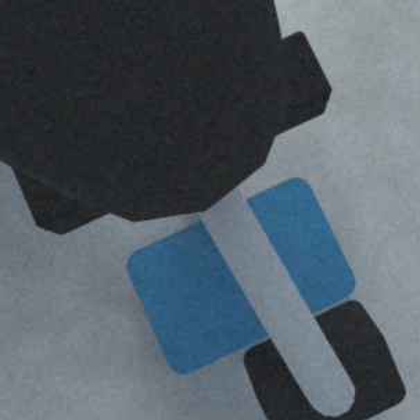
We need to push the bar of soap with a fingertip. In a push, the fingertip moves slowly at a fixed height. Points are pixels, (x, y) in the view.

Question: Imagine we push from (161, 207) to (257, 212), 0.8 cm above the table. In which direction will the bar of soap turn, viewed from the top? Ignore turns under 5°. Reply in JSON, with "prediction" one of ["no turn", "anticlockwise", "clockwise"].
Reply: {"prediction": "clockwise"}
